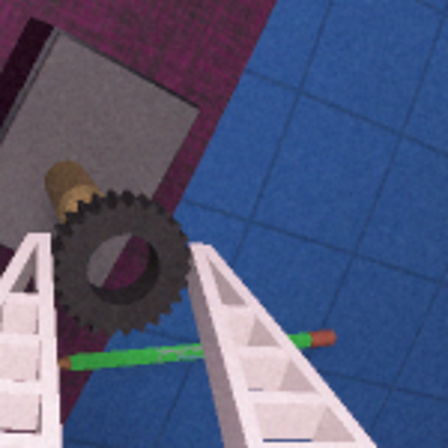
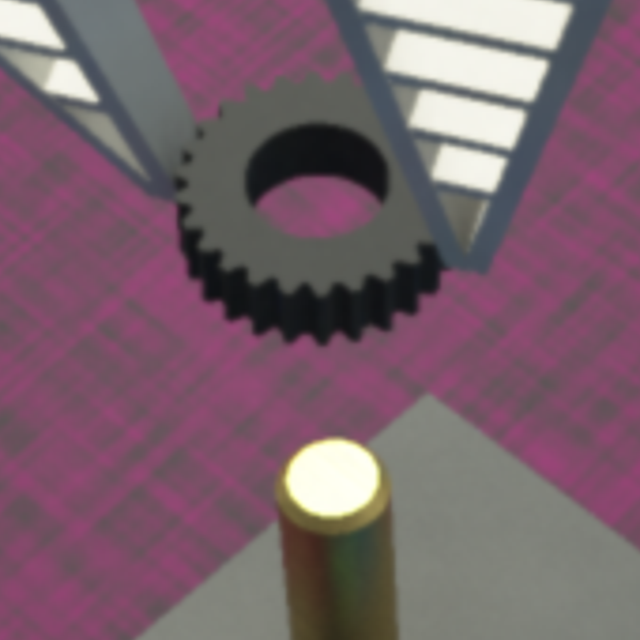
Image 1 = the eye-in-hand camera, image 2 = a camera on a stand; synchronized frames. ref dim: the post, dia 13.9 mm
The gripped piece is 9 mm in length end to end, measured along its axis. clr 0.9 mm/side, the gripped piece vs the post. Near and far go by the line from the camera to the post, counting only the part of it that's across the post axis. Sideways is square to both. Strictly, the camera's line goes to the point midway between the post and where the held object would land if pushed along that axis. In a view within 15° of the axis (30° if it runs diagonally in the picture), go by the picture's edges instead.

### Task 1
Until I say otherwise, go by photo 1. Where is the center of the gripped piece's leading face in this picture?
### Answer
x=114, y=255

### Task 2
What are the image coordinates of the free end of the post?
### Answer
x=84, y=212

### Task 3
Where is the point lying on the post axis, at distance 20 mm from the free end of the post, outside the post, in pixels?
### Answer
x=96, y=231

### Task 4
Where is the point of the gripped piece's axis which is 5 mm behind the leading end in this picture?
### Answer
x=119, y=263

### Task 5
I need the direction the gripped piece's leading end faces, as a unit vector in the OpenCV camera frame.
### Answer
[-0.11, -0.33, 0.94]

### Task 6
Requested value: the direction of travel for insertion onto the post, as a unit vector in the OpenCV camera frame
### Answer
[-0.05, -0.29, 0.96]

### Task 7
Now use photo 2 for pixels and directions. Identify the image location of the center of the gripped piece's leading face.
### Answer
x=318, y=232

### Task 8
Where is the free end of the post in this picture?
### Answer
x=332, y=477

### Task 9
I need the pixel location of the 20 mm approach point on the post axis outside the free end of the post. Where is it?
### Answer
x=324, y=374

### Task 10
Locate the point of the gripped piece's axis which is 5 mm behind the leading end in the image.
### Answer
x=317, y=204

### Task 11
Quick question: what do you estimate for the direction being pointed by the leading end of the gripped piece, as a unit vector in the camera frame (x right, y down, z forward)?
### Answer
[0.01, 0.63, 0.77]

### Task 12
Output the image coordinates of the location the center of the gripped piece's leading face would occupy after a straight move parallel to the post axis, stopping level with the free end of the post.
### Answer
x=335, y=472

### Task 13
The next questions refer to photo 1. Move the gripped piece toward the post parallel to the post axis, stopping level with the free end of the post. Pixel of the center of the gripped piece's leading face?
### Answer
x=85, y=209

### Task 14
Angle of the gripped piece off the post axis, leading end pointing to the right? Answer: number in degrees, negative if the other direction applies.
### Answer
-1

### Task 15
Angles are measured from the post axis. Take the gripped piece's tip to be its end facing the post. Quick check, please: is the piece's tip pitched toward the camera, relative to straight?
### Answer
Yes

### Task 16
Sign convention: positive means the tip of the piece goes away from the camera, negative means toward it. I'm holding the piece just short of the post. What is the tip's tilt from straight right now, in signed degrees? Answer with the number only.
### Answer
-4

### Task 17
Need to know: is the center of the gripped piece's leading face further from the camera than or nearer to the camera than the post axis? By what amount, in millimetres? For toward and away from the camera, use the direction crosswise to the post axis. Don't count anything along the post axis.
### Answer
nearer, 0.7 mm
